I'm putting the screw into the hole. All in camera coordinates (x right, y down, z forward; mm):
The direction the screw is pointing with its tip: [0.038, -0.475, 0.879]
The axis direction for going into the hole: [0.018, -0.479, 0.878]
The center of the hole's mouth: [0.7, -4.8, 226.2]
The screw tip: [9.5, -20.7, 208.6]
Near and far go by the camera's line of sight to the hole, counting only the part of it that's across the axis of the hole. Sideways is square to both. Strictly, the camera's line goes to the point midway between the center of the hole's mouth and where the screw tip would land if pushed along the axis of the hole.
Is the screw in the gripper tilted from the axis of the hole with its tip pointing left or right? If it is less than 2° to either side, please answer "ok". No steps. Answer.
ok
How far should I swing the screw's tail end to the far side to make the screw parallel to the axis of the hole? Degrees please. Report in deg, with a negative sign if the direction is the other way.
0
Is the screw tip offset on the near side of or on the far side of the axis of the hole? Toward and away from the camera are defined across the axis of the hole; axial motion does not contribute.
near side
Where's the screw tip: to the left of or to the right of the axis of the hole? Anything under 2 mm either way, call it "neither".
right
